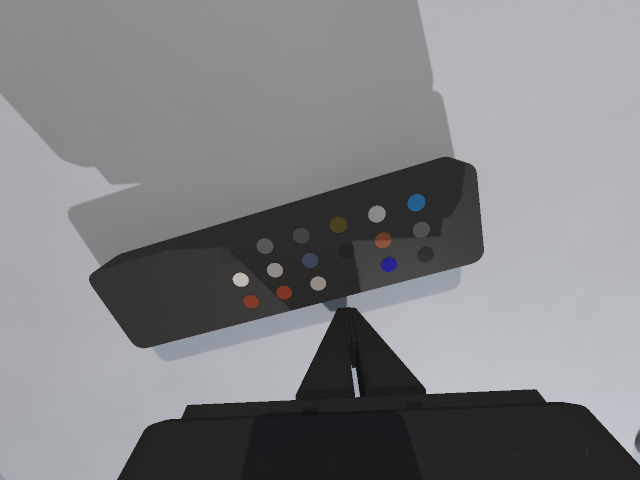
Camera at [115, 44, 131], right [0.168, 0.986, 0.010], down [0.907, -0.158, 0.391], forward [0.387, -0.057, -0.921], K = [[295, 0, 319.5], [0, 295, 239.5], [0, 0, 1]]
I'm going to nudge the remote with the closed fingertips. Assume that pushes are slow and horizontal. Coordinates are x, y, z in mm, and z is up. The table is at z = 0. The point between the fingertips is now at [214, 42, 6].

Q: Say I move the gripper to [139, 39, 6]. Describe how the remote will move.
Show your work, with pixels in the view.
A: The push goes from [346, 319] to [316, 176].
In the view, it goes mostly up.
The center of mass is at [285, 258].
The push's line passes right of the center of mass.
Pushing up, right of the center of mass, turns it counterclockwise.
Answer: It slides, and turns counterclockwise by about 40° (seen from above).
